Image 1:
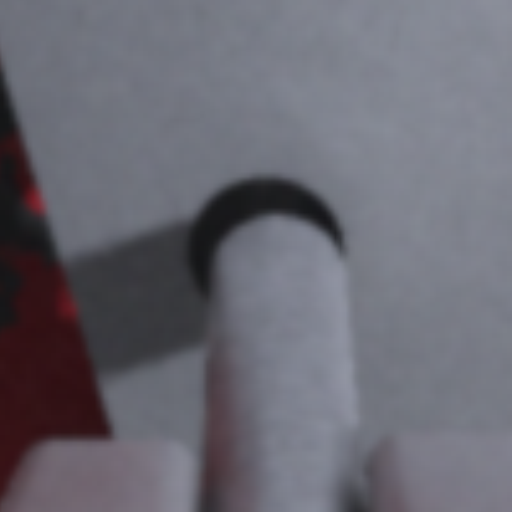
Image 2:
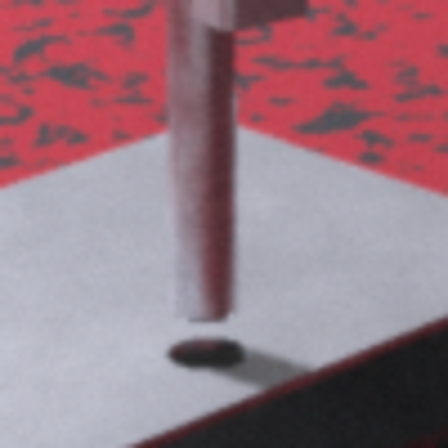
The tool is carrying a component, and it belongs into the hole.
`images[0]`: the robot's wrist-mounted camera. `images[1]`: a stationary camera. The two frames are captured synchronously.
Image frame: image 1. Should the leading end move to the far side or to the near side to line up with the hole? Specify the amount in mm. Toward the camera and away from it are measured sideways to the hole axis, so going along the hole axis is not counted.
0.1 mm to the near side
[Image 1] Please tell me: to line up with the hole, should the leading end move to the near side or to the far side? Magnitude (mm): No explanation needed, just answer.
0.1 mm to the near side
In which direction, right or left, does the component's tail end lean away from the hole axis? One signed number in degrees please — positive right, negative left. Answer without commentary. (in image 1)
0
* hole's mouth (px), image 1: (265, 252)
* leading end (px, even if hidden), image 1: (277, 277)
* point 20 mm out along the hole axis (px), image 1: (266, 347)
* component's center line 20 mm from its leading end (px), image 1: (279, 377)
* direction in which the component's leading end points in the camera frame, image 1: [0.00, -0.32, 0.95]
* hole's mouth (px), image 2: (208, 353)
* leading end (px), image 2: (205, 311)
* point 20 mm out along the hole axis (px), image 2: (205, 207)
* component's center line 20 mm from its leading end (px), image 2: (202, 165)
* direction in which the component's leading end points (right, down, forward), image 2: [0.02, 0.97, 0.23]
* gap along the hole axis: 5.5 mm
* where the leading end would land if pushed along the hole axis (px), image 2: (205, 351)
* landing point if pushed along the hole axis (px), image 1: (276, 253)
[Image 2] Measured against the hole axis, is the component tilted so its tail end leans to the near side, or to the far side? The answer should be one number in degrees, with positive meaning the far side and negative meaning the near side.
0
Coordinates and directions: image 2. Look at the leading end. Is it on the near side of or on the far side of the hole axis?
far side
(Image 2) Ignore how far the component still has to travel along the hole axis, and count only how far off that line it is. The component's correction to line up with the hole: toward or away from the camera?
Toward
